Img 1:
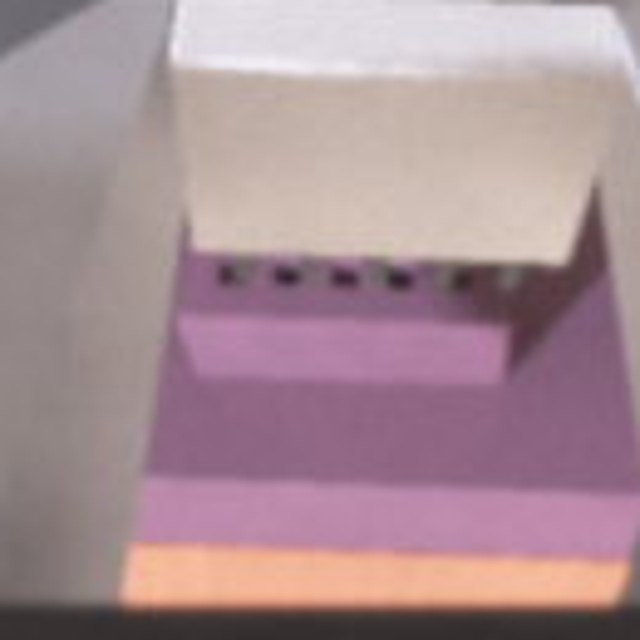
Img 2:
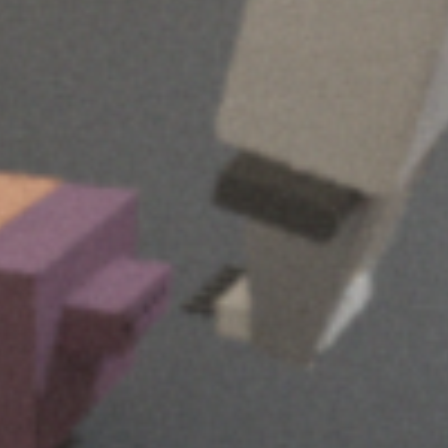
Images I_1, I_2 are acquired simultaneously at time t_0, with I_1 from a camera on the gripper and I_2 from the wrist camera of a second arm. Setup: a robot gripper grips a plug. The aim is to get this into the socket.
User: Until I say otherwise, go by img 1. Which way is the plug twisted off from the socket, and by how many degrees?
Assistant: Counterclockwise, 3°

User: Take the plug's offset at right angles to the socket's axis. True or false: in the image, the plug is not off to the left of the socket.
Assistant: True

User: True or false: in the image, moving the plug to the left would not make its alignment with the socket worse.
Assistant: True

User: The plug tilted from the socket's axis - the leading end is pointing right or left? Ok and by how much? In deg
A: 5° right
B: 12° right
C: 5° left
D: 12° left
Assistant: C

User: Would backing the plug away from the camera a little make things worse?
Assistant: No

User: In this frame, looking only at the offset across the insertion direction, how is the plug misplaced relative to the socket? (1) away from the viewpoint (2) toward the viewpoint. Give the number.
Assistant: 2
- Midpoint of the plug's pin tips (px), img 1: (375, 276)
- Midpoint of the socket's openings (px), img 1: (346, 274)
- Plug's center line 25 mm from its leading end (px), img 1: (397, 70)
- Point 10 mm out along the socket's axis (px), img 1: (339, 212)
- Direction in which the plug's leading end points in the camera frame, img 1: [-0.07, 0.59, 0.80]
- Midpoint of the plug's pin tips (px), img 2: (204, 286)
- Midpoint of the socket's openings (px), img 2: (146, 309)
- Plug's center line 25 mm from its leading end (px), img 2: (328, 306)
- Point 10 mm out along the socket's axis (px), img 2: (195, 316)
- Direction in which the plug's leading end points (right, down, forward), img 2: [-0.90, -0.14, 0.42]
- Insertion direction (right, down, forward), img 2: [-0.93, -0.12, 0.34]
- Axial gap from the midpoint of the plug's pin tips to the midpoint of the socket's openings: 13 mm
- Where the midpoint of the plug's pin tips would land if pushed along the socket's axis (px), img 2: (141, 278)
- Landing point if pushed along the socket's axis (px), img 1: (380, 352)
